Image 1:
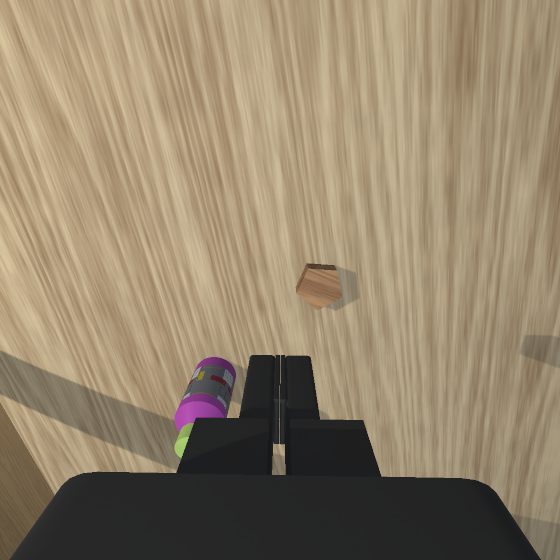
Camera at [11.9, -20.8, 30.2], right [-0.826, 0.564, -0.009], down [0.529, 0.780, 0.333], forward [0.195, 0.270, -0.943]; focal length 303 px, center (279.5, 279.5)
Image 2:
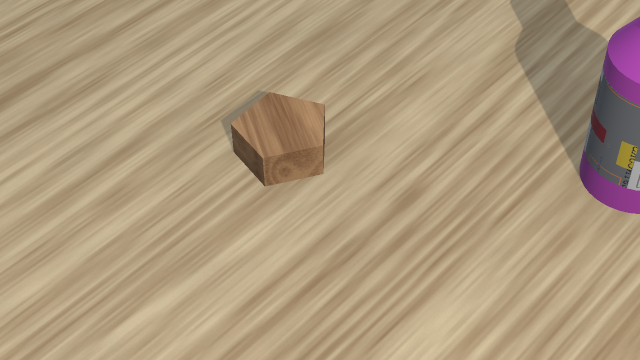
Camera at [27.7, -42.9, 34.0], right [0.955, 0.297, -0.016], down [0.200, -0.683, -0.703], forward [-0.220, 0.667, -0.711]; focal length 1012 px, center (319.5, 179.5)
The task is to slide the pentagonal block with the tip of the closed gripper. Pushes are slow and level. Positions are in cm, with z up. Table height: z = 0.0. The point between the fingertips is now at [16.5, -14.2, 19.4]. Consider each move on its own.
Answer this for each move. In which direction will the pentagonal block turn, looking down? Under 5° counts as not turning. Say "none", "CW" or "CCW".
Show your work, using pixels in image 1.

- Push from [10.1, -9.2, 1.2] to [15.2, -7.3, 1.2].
Center of mass: [319, 285]
Path: [362, 264] to [328, 305]
Looking along the push, its line passes 2.1 cm left of the center of mass.
Pushing on the left turns it clockwise.
Answer: CW

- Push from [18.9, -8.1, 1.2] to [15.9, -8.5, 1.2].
Center of mass: [319, 285]
Path: [295, 317] to [317, 300]
Looking along the push, its line passes 1.0 cm right of the center of mass.
Pushing on the right turns it counterclockwise.
Answer: CCW

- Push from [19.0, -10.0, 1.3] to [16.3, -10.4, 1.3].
Center of mass: [319, 285]
Path: [283, 304] to [304, 287]
Looking along the push, its line passes 0.9 cm left of the center of mass.
Pushing on the left turns it clockwise.
Answer: CW

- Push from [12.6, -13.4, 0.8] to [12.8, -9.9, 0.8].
Center of mass: [319, 285]
Path: [319, 243] to [335, 271]
Looking along the push, its line passes 2.1 cm left of the center of mass.
Pushing on the left turns it clockwise.
Answer: CW
